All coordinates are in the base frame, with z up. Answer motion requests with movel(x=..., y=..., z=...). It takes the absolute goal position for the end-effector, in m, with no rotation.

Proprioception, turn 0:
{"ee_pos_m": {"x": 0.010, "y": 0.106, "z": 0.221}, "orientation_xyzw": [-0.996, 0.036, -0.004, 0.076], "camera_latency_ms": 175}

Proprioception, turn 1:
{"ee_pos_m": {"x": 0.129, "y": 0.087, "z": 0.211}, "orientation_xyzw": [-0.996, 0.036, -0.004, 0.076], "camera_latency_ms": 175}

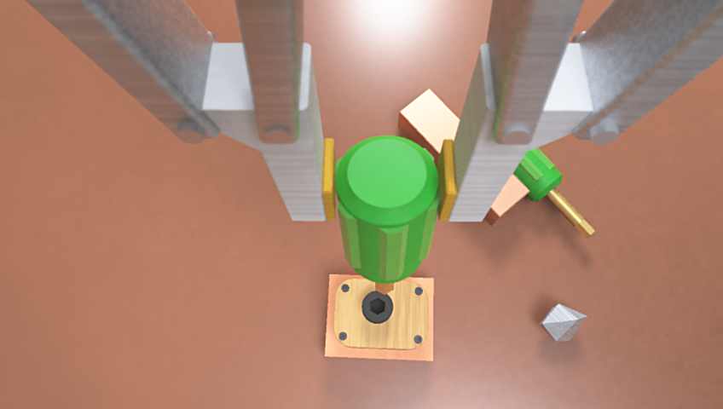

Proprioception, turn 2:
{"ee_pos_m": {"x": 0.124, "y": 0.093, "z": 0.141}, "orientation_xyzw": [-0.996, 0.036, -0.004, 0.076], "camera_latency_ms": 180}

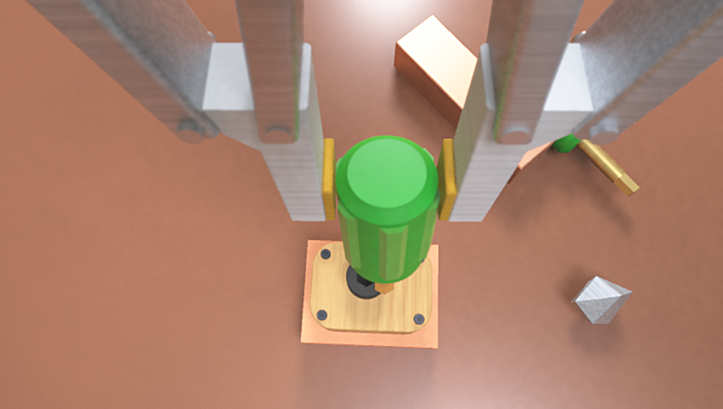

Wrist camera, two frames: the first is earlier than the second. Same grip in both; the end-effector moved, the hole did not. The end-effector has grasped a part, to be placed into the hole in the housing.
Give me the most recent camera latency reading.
180 ms

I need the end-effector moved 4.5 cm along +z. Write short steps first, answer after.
Now at {"x": 0.124, "y": 0.093, "z": 0.141}
Move by {"x": 0.000, "y": 0.000, "z": 0.045}
x: 0.124 + 0.000 = 0.124
y: 0.093 + 0.000 = 0.093
z: 0.141 + 0.045 = 0.186
=> movel(x=0.124, y=0.093, z=0.186)

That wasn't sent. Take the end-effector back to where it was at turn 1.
movel(x=0.129, y=0.087, z=0.211)
